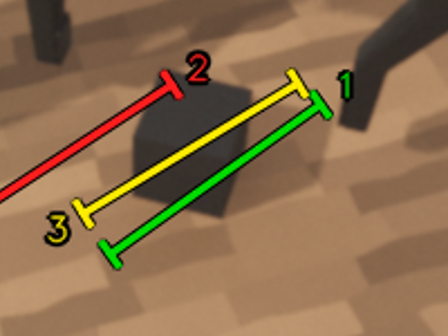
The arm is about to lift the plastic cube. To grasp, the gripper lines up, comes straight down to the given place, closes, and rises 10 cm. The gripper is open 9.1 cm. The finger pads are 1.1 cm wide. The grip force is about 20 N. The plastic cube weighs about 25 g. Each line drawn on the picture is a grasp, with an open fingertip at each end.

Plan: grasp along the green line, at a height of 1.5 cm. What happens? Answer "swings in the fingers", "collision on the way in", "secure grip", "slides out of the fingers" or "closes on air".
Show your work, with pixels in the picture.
Open fingertips: (110, 254) and (320, 104)
Way in: clear.
The fingers overlap it by 1.5 cm from their tips.
They meet a corner or a slope.
That's too steep for friction to hold.
Answer: slides out of the fingers
